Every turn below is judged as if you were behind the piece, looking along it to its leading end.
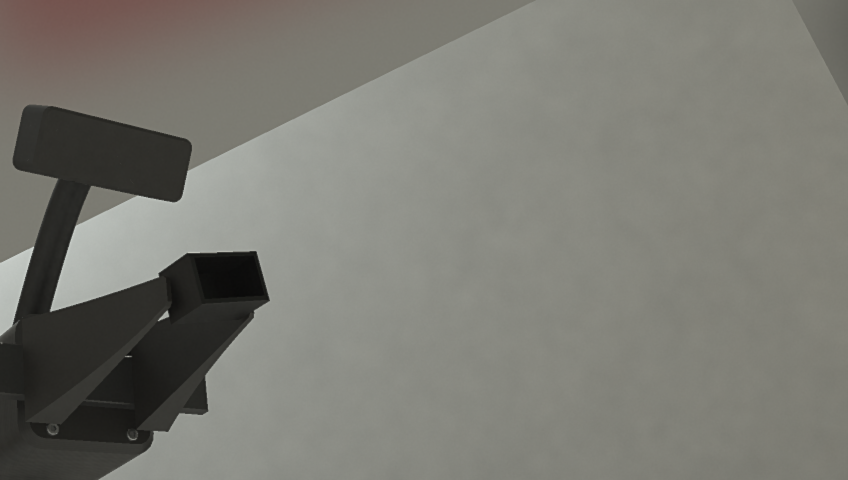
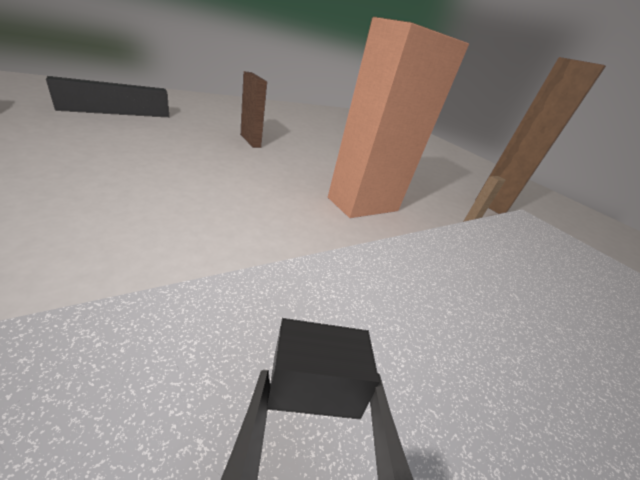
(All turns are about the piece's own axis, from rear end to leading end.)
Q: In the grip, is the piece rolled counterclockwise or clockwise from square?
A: Clockwise
